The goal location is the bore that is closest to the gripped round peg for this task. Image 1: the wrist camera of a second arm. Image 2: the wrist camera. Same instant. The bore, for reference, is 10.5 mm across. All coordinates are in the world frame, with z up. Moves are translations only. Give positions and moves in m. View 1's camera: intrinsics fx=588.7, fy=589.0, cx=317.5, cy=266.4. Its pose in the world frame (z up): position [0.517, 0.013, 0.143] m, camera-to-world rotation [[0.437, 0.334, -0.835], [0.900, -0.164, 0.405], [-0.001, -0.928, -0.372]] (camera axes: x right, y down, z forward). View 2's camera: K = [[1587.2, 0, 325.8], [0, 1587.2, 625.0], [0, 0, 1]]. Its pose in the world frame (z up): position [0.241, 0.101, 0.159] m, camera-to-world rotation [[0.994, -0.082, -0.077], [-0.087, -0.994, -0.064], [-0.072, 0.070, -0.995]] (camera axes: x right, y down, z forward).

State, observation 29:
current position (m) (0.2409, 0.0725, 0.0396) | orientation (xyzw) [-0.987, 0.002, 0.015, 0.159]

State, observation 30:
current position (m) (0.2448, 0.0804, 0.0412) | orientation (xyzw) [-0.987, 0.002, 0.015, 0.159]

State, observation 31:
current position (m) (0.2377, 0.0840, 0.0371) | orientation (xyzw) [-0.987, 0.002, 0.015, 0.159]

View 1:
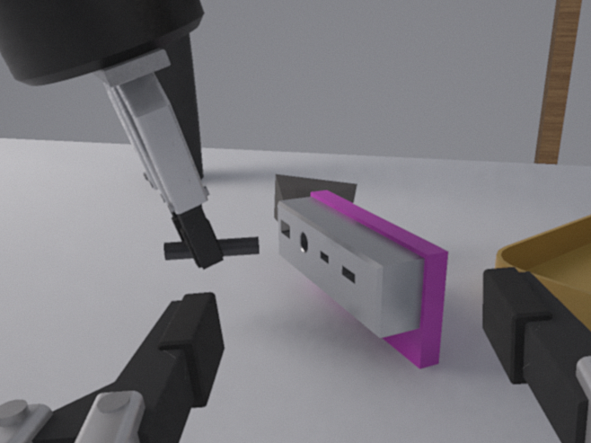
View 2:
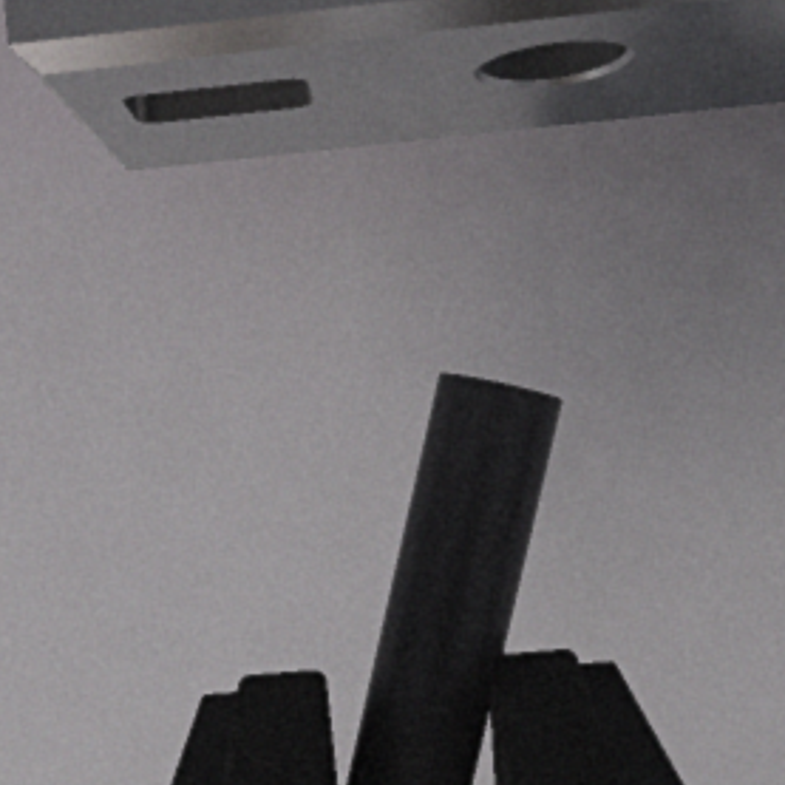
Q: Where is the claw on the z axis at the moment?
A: 0.0371 m

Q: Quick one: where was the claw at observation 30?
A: (0.2448, 0.0804, 0.0412)

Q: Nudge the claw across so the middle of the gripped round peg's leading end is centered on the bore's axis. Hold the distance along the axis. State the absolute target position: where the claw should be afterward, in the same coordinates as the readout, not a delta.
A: (0.2433, 0.0840, 0.0371)
